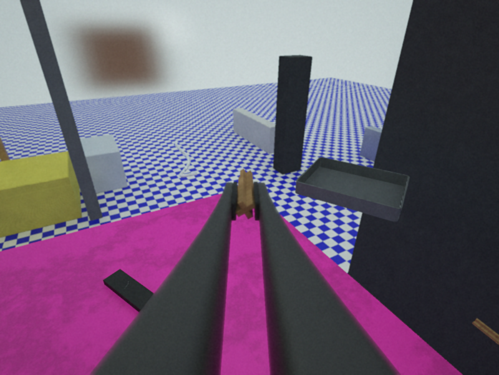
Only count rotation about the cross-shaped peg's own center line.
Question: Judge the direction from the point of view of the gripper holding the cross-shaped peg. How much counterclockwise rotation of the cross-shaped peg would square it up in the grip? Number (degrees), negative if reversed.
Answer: -31

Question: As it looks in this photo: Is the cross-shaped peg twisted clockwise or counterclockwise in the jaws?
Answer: Counterclockwise

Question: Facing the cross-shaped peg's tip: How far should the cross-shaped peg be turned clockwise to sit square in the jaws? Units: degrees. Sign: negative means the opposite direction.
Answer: -31
